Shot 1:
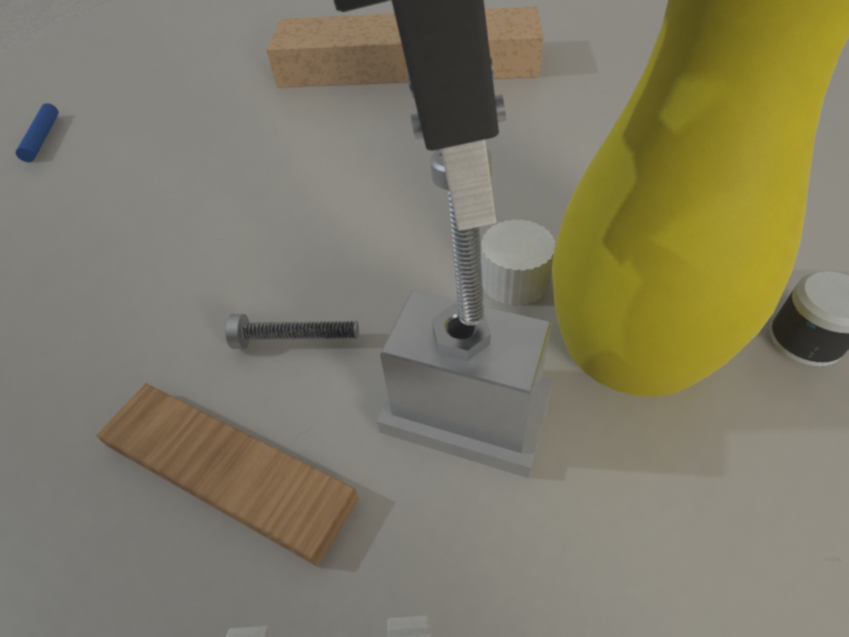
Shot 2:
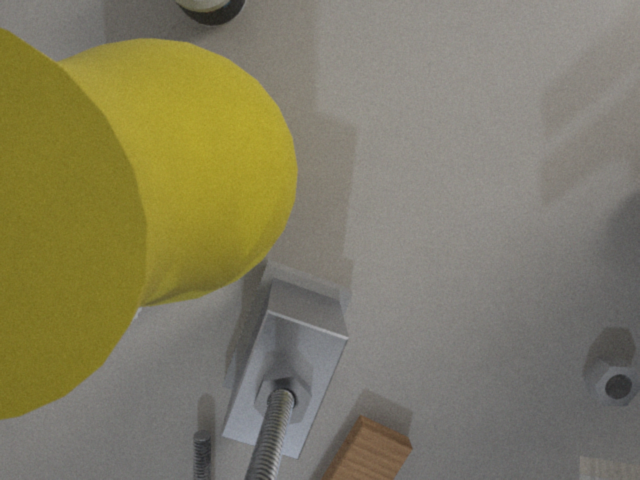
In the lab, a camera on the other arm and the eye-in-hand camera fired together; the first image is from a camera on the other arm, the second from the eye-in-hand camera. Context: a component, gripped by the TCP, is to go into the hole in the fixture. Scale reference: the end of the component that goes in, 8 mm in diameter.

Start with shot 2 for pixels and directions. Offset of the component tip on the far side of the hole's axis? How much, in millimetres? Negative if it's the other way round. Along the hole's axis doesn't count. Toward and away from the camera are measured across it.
-3.4

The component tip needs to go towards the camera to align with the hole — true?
no

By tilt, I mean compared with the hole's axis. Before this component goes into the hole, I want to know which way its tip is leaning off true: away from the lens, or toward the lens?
Toward the lens

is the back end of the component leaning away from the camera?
yes

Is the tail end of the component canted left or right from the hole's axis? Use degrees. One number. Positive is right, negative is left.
-7.0
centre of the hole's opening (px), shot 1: (460, 326)
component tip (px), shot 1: (471, 317)
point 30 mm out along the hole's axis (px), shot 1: (460, 259)
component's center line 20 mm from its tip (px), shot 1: (468, 267)
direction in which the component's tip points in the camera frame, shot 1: [0.11, 0.72, 0.69]
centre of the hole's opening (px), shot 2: (282, 402)
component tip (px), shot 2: (282, 399)
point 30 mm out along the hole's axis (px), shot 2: (279, 460)
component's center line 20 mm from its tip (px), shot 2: (271, 440)
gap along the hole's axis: 4.3 mm
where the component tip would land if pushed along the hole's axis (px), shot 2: (282, 392)
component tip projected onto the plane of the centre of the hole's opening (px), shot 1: (471, 325)
